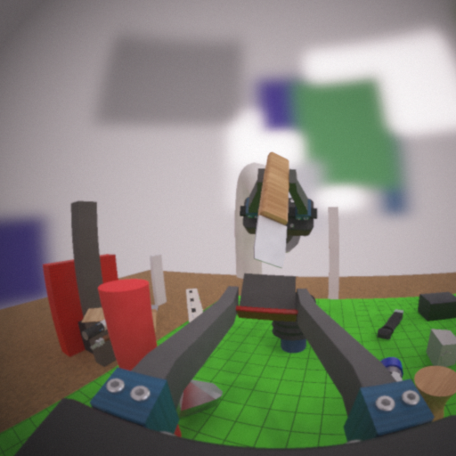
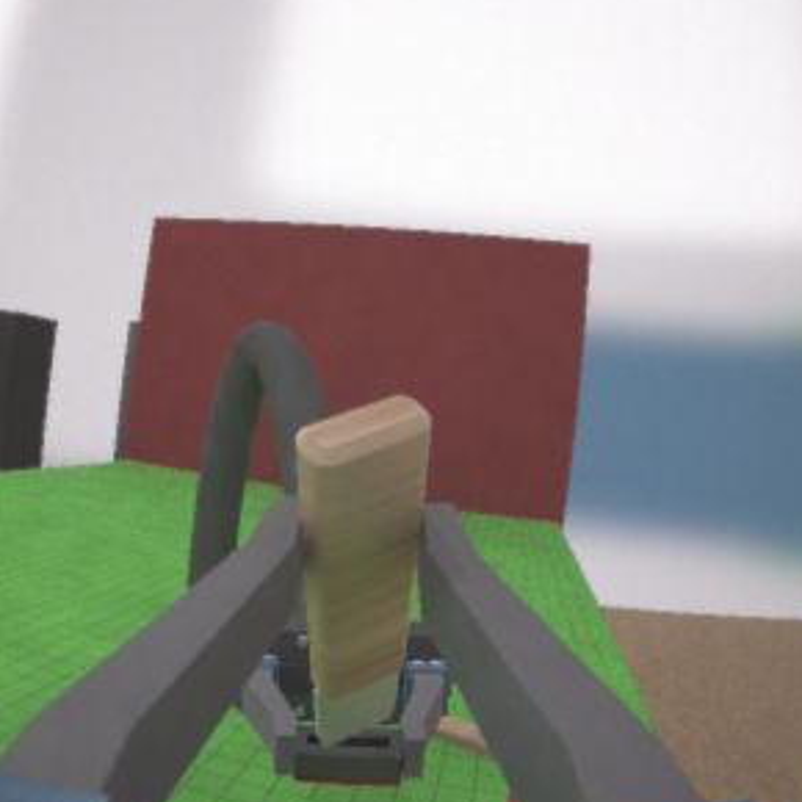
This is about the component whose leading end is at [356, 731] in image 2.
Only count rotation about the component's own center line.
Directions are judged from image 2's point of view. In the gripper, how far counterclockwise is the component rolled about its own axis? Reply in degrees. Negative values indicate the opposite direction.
31
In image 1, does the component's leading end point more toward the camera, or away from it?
toward
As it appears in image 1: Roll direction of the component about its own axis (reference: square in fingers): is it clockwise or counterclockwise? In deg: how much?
31 degrees clockwise
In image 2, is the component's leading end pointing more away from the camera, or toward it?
away
